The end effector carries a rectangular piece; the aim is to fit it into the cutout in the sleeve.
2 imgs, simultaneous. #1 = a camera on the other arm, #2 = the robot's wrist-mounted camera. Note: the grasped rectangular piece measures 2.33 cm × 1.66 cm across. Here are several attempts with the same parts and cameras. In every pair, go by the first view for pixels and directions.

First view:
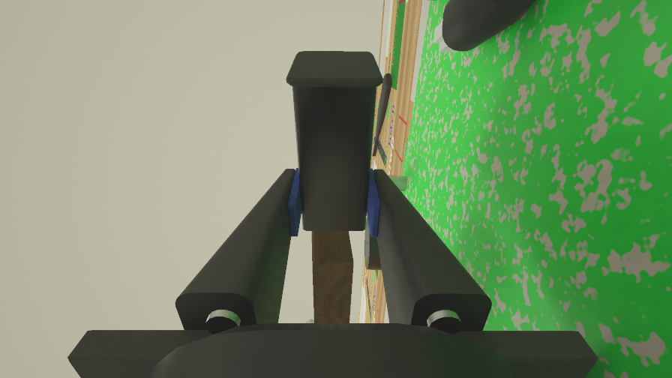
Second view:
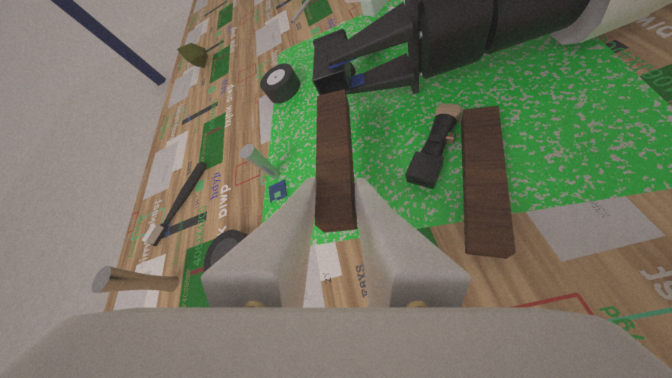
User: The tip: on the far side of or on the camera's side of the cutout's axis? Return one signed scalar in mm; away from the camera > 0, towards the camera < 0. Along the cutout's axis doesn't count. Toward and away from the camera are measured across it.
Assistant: -1.5

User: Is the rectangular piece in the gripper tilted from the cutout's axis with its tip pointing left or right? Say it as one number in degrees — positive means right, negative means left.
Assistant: 1

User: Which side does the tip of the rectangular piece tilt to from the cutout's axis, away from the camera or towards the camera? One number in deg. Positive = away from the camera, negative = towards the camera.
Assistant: 1

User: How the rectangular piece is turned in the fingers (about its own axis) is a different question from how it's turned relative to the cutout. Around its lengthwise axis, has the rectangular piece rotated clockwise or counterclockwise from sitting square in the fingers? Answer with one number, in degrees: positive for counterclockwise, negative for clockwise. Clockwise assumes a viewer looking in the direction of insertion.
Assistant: 15

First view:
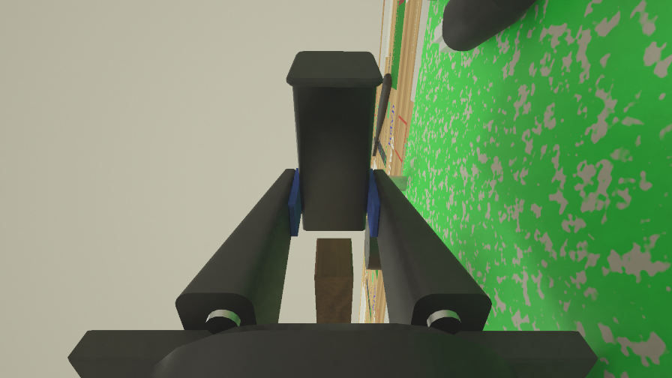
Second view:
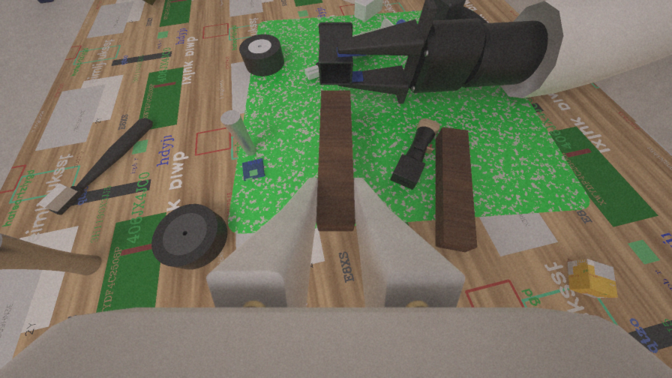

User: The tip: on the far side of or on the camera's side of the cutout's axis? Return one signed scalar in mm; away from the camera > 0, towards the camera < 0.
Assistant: 0.0

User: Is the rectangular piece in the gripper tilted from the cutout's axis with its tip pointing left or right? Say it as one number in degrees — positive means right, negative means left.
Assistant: 0

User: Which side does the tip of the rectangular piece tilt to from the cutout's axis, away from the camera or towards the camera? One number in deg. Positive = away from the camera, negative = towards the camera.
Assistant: 0

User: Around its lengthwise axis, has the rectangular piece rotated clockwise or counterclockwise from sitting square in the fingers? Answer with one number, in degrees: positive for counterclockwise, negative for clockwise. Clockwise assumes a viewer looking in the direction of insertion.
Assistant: 0
